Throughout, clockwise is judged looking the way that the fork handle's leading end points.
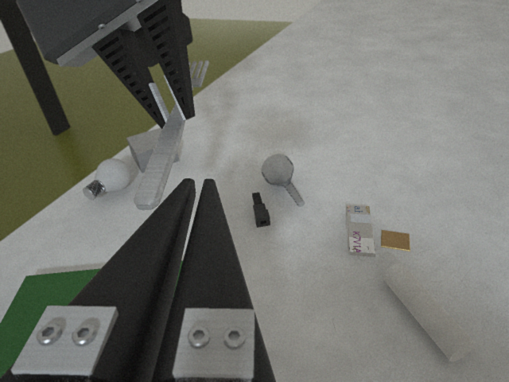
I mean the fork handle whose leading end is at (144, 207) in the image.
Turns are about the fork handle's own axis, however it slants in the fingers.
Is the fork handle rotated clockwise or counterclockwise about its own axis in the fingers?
Counterclockwise

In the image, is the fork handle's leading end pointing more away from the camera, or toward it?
Toward

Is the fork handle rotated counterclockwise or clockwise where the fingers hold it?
Counterclockwise
